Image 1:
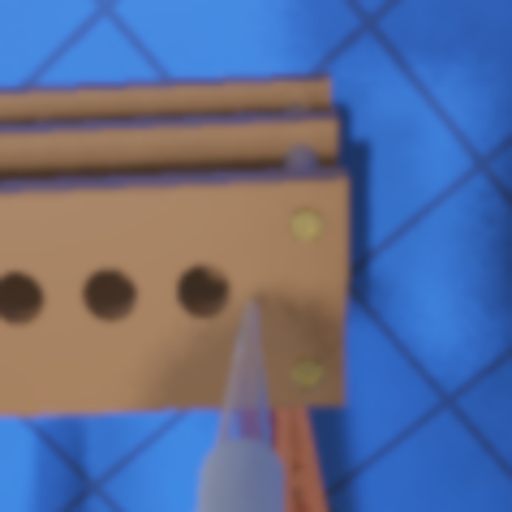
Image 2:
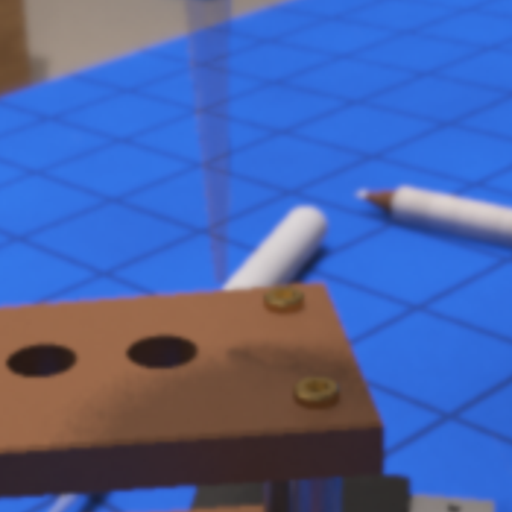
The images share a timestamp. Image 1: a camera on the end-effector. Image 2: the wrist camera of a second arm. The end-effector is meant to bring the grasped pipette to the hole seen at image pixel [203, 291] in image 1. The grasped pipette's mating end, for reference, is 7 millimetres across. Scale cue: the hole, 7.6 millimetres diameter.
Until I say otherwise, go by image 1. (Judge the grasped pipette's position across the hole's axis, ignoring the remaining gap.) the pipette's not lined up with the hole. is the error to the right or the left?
to the right
